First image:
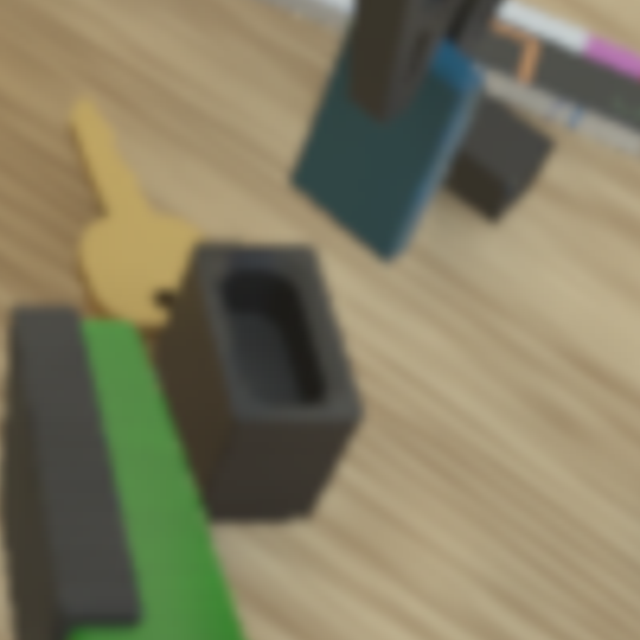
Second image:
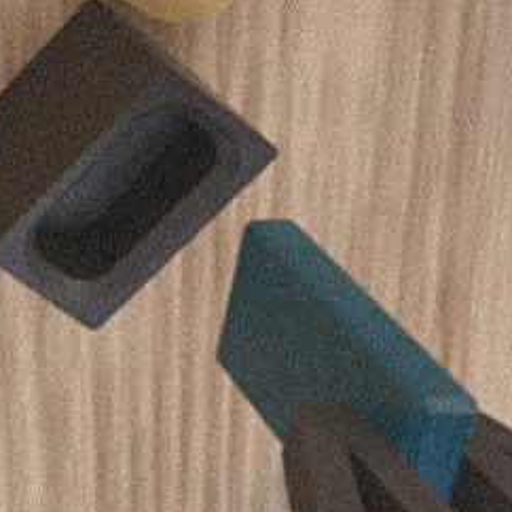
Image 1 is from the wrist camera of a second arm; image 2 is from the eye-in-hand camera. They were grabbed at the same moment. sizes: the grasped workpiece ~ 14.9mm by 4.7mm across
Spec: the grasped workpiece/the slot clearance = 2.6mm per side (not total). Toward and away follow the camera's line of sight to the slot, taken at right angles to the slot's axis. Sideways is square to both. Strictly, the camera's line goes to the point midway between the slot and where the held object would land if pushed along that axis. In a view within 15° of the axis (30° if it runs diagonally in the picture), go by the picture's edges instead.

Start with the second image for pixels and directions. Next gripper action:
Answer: Roll the grasped workpiece 36° clockwise, as seen from its tail end. Shift the grasped workpiece 3 mm left and 3 mm to the near side. Then push it straight in.
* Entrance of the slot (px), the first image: (277, 327)
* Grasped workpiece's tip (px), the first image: (344, 219)
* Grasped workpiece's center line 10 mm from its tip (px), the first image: (372, 155)
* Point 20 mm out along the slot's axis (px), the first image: (330, 206)
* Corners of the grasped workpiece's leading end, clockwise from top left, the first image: (292, 187), (308, 177), (398, 252), (381, 263)
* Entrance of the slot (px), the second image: (130, 205)
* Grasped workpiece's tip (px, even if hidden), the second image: (251, 288)
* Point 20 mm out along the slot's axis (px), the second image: (221, 316)
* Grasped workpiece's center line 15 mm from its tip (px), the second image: (340, 389)
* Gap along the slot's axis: 15 mm
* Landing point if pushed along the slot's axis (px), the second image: (179, 206)
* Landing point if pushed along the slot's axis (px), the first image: (305, 309)
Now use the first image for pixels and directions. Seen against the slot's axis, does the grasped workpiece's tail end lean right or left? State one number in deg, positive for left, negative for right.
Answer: 0
